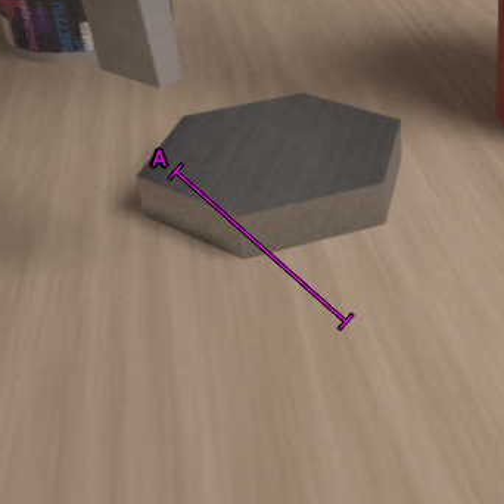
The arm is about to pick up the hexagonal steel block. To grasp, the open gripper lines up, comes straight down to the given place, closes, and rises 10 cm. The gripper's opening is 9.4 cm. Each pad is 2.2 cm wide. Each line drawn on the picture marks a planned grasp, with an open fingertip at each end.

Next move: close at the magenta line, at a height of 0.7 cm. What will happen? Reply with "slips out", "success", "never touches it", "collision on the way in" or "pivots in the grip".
collision on the way in
